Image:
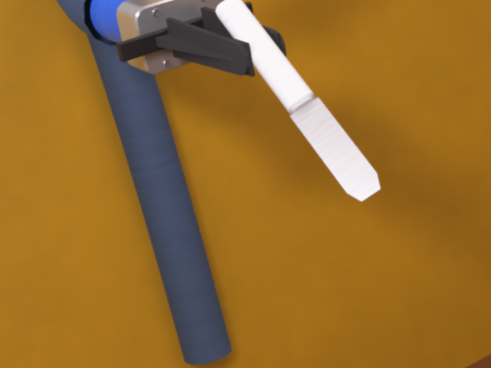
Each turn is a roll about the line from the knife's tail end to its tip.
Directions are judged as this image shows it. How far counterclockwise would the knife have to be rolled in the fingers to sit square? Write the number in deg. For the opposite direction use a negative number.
-26

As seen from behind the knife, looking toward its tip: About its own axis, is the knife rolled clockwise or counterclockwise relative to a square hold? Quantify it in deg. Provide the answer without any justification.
Clockwise, 26°
